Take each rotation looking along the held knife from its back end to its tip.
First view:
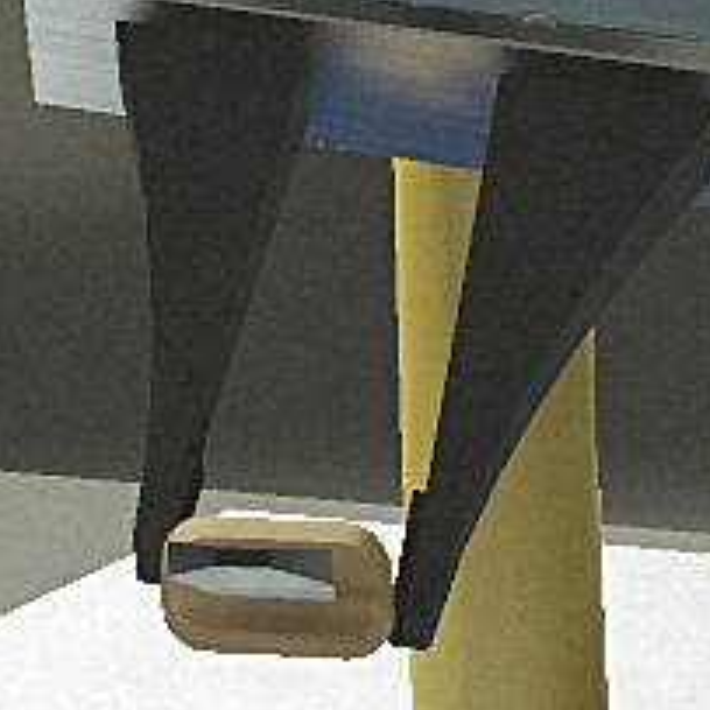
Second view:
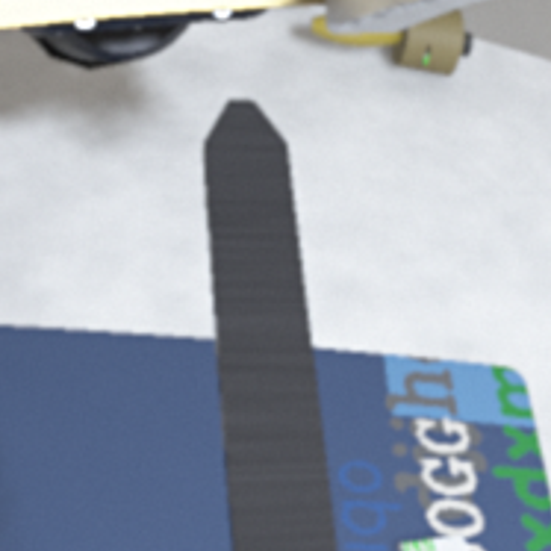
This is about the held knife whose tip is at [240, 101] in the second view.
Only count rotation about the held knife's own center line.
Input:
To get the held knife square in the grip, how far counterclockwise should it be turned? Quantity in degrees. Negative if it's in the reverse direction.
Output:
10
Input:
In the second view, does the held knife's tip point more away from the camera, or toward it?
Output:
away
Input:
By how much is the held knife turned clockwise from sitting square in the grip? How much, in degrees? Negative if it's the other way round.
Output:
10
